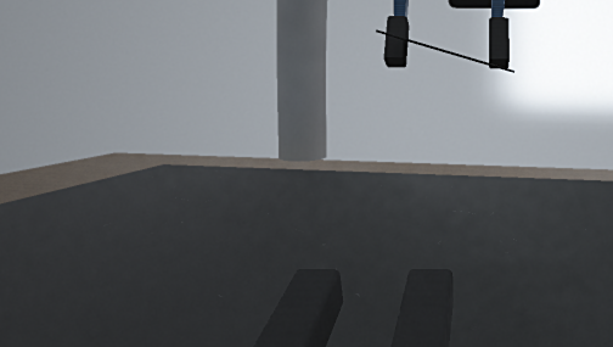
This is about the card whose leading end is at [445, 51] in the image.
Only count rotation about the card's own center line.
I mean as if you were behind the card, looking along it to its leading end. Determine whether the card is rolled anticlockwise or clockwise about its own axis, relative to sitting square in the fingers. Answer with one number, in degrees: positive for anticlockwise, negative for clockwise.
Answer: +16
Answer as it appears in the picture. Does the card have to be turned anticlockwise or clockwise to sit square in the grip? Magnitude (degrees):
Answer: Anticlockwise, 16°
